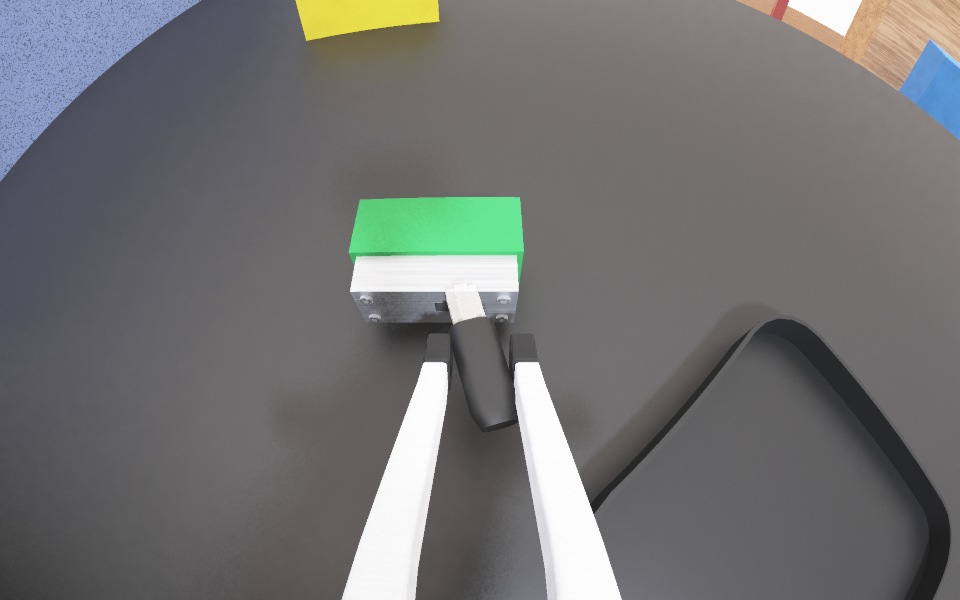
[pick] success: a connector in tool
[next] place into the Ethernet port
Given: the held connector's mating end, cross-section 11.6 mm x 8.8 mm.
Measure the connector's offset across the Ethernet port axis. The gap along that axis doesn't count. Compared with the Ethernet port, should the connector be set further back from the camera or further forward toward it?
Further back
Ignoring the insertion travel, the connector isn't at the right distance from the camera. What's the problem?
It's too close to the camera.
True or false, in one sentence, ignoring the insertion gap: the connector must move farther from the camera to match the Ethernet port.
True, it must move farther from the camera.
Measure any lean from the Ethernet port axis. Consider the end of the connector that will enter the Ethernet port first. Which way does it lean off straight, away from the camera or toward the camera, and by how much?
Away from the camera, 2°
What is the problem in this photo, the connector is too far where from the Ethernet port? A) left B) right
B
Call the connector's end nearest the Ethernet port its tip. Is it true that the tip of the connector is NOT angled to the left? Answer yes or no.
no
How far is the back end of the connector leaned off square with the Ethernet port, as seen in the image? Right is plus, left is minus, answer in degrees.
15°
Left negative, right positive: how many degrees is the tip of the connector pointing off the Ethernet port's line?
-15°
